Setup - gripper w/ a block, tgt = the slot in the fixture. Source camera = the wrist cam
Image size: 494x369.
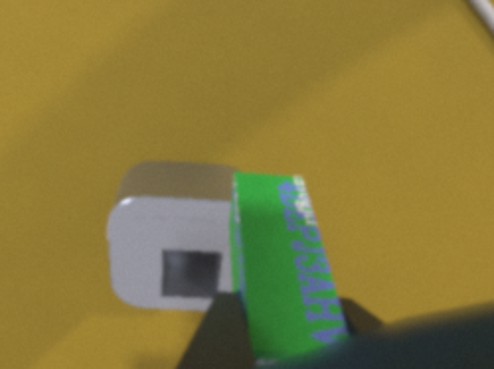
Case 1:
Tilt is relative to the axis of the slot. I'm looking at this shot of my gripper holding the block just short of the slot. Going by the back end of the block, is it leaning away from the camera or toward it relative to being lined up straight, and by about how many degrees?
Away from the camera, 4°
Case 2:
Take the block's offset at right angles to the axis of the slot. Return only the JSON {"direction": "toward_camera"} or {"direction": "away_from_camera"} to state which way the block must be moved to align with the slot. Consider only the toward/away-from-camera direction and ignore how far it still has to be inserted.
{"direction": "away_from_camera"}
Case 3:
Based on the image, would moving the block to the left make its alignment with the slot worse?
No
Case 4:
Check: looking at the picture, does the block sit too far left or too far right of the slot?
Too far right
